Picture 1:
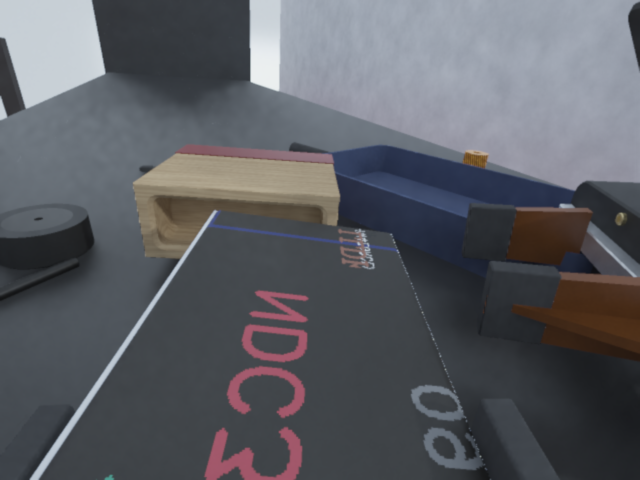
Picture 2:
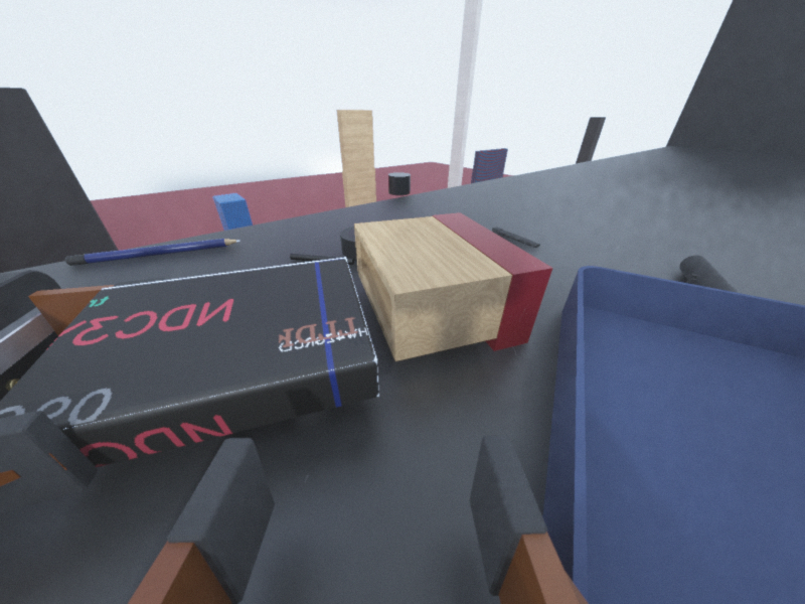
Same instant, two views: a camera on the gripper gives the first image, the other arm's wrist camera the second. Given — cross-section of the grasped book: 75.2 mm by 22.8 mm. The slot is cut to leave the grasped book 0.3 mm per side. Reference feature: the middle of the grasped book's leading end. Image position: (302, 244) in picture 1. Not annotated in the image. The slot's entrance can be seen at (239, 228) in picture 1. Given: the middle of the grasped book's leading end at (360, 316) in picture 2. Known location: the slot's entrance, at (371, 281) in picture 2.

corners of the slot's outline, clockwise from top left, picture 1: (150, 198), (323, 209), (319, 254), (157, 246)
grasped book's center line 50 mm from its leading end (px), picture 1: (295, 324)
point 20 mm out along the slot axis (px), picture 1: (230, 249)
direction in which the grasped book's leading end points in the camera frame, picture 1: [0.00, -0.47, 0.88]
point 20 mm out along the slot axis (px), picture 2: (334, 287)
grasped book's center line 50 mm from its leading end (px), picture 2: (240, 337)
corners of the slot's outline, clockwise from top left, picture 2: (356, 237), (390, 299), (391, 341), (359, 270)
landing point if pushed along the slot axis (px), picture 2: (385, 311)
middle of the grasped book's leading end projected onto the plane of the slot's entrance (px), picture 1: (303, 232)
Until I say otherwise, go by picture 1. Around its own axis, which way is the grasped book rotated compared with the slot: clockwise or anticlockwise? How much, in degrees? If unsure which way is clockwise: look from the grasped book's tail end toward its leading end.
clockwise, 4°
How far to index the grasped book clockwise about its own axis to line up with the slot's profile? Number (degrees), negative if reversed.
-4
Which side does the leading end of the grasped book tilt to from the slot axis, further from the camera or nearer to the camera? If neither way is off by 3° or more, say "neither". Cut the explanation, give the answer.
neither
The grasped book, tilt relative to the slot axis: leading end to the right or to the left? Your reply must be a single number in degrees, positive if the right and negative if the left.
+1
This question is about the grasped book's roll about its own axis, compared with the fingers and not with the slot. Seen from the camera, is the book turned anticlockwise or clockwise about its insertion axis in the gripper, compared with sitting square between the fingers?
Clockwise
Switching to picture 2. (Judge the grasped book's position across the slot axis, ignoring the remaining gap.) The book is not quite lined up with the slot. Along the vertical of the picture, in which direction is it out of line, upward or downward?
Downward
